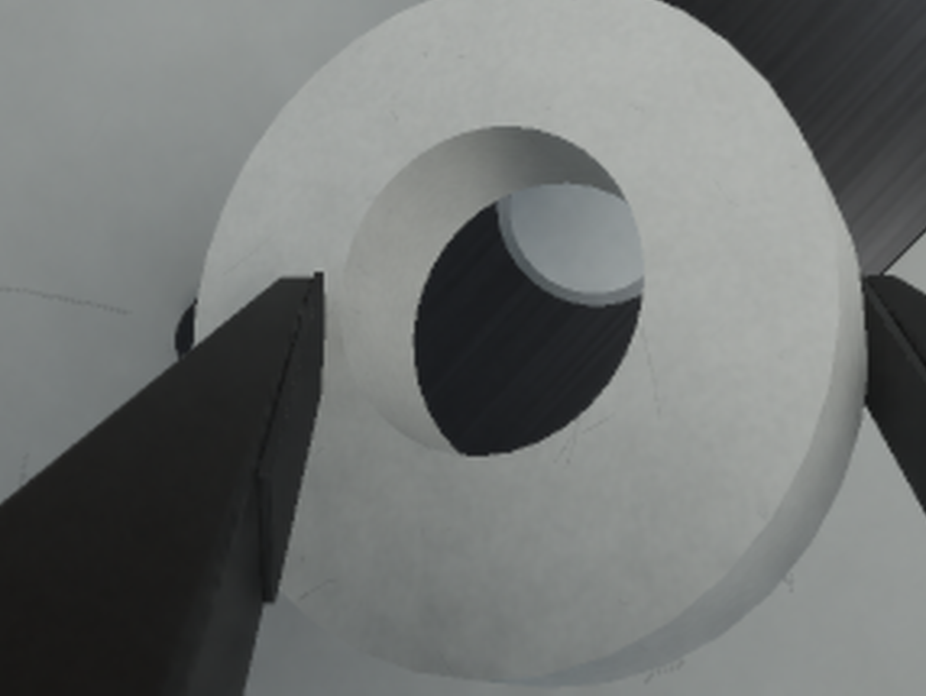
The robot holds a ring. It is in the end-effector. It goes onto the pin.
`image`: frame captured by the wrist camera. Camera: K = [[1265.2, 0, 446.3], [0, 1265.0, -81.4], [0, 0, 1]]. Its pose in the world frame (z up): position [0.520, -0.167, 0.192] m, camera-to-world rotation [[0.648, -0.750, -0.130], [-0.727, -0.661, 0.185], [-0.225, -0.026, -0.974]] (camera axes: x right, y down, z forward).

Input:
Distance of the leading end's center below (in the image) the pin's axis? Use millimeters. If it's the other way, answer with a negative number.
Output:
0.2
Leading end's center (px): (547, 326)
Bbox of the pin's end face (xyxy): [510, 132, 670, 292]
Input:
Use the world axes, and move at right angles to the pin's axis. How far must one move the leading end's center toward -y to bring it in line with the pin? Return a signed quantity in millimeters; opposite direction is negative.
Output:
-1.5
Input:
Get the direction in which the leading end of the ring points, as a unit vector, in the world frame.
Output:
[-0.21, -0.48, -0.85]
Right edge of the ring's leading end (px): (868, 329)
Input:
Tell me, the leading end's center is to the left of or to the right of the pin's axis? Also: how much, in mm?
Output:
1.9 mm right
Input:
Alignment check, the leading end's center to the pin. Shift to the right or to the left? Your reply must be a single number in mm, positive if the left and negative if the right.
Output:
1.9
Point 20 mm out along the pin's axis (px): (567, 249)
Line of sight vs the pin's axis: 13°
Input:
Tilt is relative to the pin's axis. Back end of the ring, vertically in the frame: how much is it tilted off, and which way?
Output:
29°, up
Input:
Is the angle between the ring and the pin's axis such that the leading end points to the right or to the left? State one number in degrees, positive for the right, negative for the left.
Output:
13
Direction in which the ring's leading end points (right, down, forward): [0.41, 0.50, 0.77]
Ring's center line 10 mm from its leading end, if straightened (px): (528, 362)
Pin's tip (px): (589, 212)
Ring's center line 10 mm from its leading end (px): (504, 294)
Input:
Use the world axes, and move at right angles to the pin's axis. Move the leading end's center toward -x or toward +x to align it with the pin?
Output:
-x
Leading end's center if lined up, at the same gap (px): (525, 322)
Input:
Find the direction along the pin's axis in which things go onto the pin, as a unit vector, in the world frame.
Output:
[0.00, 0.00, -1.00]
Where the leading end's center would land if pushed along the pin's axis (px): (604, 214)
